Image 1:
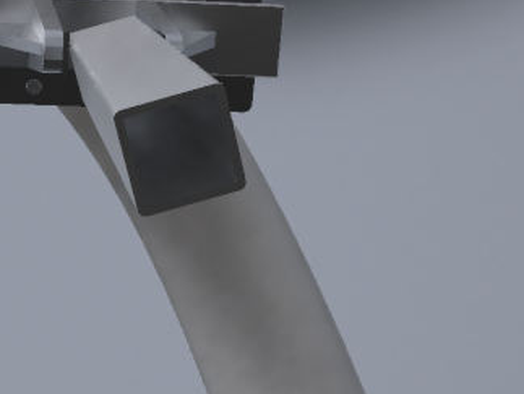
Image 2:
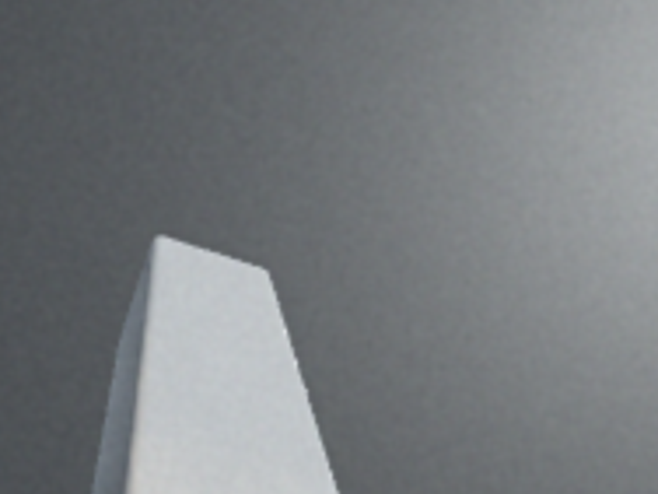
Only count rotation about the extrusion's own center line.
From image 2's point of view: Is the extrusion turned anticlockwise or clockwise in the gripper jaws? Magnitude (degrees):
18° clockwise
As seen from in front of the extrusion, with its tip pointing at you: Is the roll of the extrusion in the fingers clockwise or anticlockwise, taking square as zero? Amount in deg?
18° anticlockwise
